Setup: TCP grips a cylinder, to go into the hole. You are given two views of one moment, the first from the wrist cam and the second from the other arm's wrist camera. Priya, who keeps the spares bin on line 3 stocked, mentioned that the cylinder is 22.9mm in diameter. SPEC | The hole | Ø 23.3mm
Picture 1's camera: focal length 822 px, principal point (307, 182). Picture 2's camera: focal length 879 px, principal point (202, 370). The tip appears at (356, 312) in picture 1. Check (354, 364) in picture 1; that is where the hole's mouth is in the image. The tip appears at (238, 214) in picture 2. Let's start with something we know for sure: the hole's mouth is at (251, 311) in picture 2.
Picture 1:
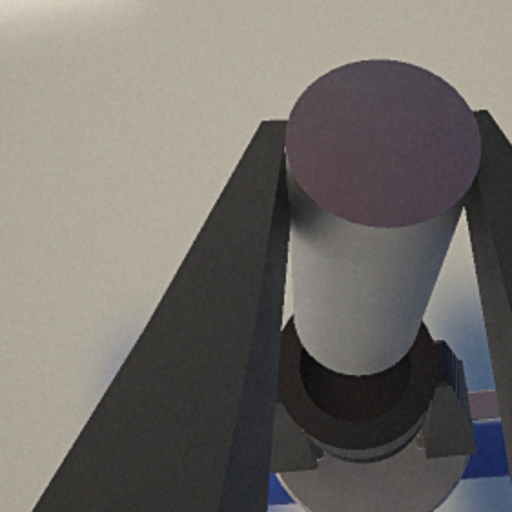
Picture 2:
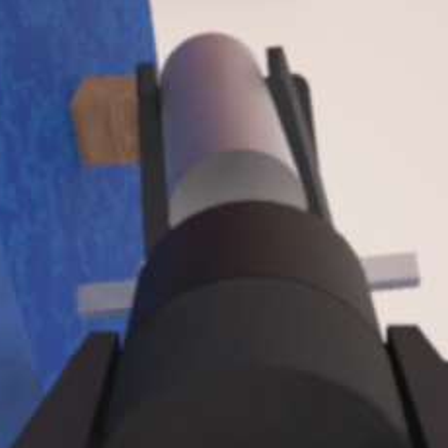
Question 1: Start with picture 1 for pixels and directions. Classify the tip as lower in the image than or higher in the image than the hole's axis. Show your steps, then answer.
Tip at (356, 312), hole at (354, 364)
Gap along the axis ≈ 25.3 mm
Pushed straight in, it lands at (361, 341)
Its miss has a component of 22.7 px toward the top of the picture
Scale that way ≈ 4.8 px/mm
Offset = 22.7 / 4.8 = 4.7 mm
So: Higher
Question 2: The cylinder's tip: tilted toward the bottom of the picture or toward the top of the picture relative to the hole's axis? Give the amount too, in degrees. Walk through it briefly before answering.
Tip at (356, 312)
50 mm back along its center line: (376, 183)
If it were straight, that would be at (341, 219)
The difference has a component of 36.3 px toward the top of the picture
At about 7.33 px/mm, that's 36.3 / 7.33 = 5.0 mm
Its tail end leans asin(5.0 / 50) = 6° that way, so its tip points toward the bottom of the picture
So: 6° down
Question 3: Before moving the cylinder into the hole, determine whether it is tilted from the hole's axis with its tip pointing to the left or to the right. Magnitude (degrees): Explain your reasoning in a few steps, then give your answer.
Tip at (356, 312)
50 mm back along its center line: (376, 183)
If it were straight, that would be at (341, 219)
The difference has a component of 35.3 px to the right
At about 7.84 px/mm, that's 35.3 / 7.84 = 4.5 mm
Its tail end leans asin(4.5 / 50) = 5° that way, so its tip points to the left
So: 5° left
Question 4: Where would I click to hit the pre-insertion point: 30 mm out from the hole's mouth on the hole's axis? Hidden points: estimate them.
(348, 333)
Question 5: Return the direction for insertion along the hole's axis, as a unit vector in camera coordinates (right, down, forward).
[0.09, 0.38, 0.92]
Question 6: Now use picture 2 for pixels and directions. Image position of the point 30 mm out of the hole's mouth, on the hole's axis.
(249, 228)
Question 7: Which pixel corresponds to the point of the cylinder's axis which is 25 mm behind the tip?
(225, 152)
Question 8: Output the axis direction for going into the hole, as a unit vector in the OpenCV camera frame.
[-0.04, 0.54, -0.84]
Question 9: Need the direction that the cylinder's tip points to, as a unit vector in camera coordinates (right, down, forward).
[0.07, 0.61, -0.79]
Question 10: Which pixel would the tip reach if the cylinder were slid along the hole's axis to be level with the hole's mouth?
(237, 283)
